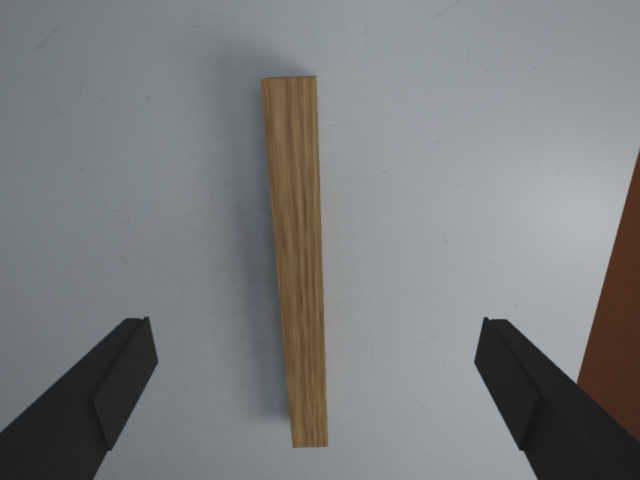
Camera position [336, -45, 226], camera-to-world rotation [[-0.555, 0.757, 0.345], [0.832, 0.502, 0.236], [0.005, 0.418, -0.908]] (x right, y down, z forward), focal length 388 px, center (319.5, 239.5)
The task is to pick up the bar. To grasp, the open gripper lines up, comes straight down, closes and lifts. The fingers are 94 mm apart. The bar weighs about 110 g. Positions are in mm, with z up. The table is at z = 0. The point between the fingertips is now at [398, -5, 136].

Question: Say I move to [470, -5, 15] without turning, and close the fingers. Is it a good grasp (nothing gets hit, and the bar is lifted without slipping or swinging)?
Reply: Yes.

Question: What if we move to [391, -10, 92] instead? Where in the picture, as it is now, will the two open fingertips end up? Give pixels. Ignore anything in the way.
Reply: [193, 249] and [438, 250]

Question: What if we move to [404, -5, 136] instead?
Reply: [144, 353] and [462, 354]

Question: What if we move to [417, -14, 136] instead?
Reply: [100, 370] and [412, 370]

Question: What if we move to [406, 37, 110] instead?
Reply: [272, 360] and [517, 360]
